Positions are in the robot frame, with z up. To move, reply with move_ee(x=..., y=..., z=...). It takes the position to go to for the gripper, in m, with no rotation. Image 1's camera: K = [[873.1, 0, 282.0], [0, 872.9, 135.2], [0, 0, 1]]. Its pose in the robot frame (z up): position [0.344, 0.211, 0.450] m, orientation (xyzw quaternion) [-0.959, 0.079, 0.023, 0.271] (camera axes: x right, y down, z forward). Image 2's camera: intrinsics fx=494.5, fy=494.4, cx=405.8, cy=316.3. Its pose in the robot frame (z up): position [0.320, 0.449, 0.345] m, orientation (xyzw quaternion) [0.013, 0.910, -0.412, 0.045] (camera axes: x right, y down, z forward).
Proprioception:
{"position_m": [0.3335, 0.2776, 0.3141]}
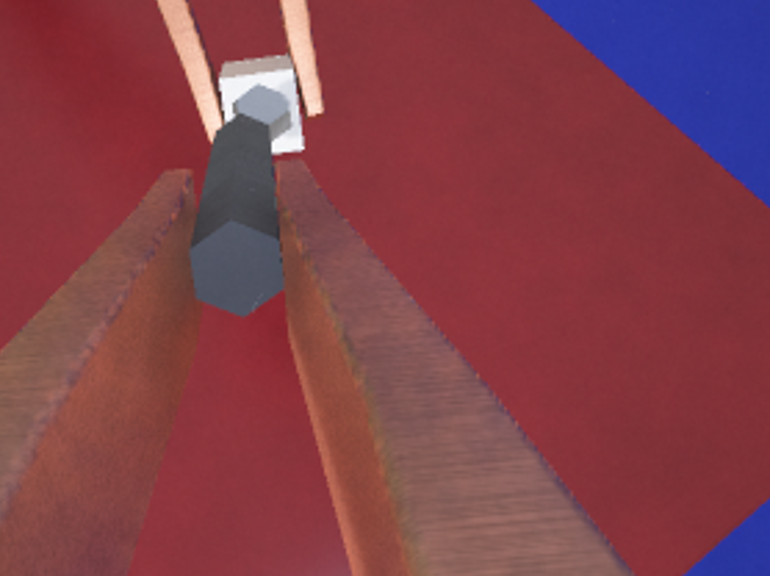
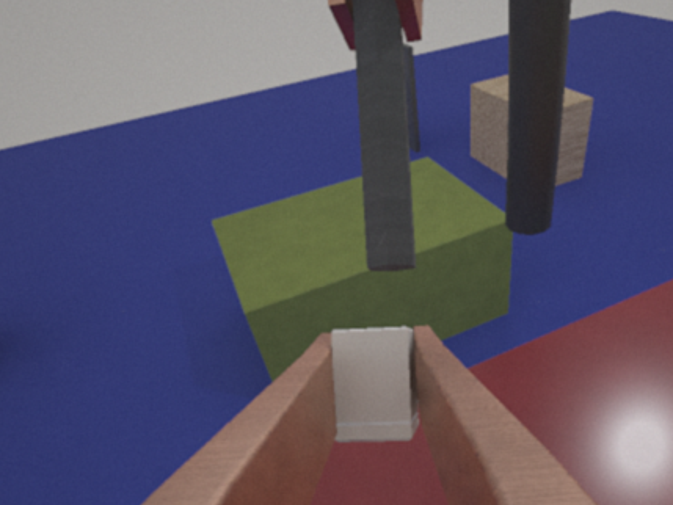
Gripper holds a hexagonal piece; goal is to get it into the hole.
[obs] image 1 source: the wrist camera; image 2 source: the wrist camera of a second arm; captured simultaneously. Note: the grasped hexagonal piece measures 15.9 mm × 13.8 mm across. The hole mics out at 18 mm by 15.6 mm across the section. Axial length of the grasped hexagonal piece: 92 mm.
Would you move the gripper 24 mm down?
move_ee(x=0.3335, y=0.2776, z=0.2901)
